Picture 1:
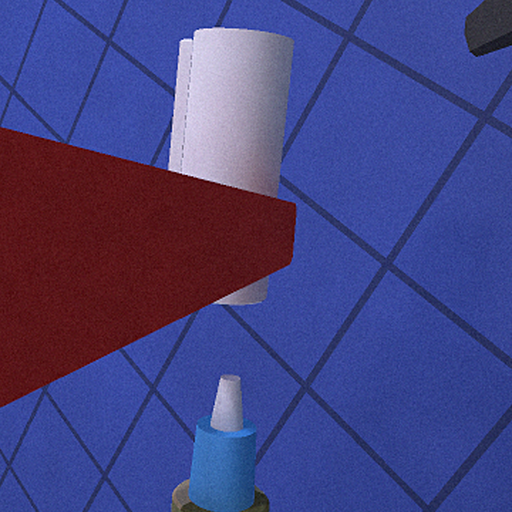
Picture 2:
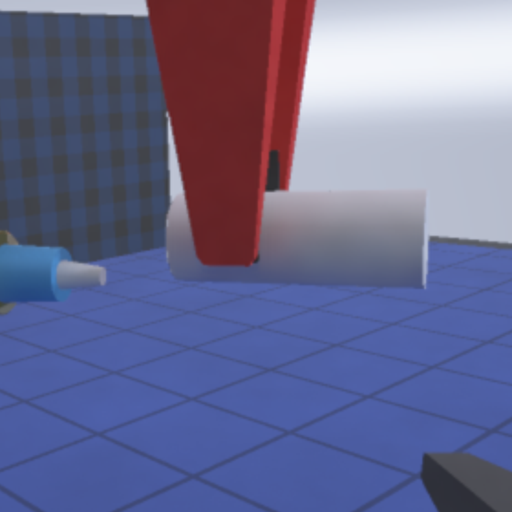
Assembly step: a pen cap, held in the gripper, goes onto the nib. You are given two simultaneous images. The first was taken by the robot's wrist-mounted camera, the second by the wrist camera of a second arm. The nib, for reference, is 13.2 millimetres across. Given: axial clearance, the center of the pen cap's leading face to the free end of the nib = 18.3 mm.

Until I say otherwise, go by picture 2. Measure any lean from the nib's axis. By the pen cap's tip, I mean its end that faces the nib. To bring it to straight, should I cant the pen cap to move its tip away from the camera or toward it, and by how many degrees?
Tip toward the camera, 2°
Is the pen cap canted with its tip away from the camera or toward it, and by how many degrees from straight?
Tip away from the camera, 2°
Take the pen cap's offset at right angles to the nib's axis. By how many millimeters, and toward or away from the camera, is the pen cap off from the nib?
4.4 mm toward the camera.
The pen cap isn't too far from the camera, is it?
No, it isn't.
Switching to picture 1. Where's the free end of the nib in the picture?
(230, 377)
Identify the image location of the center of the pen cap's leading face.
(218, 292)
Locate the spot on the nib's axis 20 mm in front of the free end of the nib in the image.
(238, 277)
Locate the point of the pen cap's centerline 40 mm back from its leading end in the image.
(240, 72)
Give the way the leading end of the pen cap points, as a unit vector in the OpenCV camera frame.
[-0.10, 0.99, 0.10]
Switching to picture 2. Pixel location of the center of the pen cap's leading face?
(179, 237)
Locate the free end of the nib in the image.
(103, 276)
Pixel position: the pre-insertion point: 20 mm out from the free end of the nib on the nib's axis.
(192, 279)
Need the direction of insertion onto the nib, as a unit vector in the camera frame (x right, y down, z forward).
[-0.92, -0.03, 0.38]
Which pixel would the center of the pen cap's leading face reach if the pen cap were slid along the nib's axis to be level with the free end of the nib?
(96, 236)
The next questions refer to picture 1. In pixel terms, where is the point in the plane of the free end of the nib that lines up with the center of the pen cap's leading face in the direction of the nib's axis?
(210, 390)
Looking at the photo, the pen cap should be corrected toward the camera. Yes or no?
No
